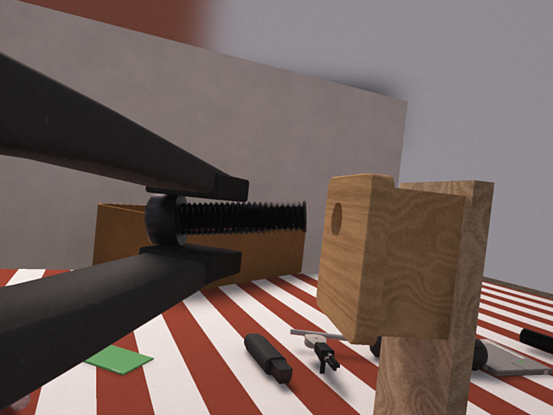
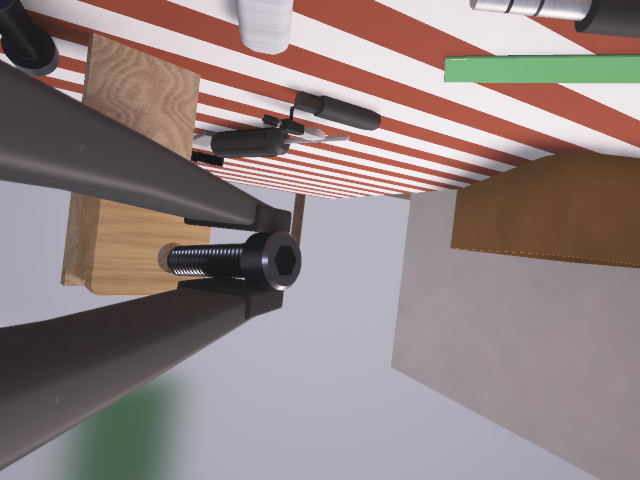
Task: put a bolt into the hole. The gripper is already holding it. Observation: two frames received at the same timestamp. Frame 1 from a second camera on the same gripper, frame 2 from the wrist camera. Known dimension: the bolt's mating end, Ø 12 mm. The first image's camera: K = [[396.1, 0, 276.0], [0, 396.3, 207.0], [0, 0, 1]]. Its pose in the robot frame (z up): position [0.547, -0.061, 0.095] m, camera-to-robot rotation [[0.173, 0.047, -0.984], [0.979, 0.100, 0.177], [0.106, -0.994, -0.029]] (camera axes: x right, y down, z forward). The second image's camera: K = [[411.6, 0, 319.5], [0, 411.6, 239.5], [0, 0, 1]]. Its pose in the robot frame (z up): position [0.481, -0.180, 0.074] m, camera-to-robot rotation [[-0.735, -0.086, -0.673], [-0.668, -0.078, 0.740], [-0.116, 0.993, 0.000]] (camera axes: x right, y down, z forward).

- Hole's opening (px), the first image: x=336, y=219
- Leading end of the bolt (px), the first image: x=305, y=217
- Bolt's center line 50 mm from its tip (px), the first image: x=163, y=219
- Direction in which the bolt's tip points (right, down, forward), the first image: [1.00, -0.02, -0.03]
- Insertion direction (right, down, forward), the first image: [0.98, 0.10, 0.15]
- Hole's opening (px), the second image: x=172, y=257
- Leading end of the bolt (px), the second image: x=179, y=260
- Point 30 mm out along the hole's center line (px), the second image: x=208, y=267
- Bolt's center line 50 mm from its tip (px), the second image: x=276, y=260
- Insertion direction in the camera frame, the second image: [-0.69, -0.08, 0.72]
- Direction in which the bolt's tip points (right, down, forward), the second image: [-0.81, 0.03, 0.58]
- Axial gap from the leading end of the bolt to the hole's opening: 11.8 mm
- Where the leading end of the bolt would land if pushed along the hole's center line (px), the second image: x=166, y=257
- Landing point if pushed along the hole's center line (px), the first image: x=338, y=220

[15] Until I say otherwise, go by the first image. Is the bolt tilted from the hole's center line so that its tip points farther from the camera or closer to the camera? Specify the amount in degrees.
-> Closer, 10 deg

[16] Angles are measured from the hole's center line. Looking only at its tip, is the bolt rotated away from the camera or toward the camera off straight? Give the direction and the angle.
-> Toward the camera, 10°

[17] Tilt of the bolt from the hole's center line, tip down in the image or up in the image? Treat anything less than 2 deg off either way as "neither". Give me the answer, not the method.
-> Up

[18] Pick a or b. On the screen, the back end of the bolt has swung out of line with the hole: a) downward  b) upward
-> a

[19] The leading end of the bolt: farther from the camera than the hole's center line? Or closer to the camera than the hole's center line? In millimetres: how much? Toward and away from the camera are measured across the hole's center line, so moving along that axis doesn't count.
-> Closer, 2.6 mm

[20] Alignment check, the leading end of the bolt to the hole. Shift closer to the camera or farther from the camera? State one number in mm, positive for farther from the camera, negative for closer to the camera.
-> 2.6

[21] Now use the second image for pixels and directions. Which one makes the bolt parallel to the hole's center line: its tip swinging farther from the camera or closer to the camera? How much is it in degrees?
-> Farther, 9 deg

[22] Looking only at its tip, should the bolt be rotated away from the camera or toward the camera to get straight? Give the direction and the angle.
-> Away from the camera, 9°

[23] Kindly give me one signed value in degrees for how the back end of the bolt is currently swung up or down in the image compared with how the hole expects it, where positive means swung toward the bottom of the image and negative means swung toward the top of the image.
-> -9°

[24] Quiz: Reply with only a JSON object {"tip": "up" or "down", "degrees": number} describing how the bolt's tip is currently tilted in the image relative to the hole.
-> {"tip": "down", "degrees": 9}
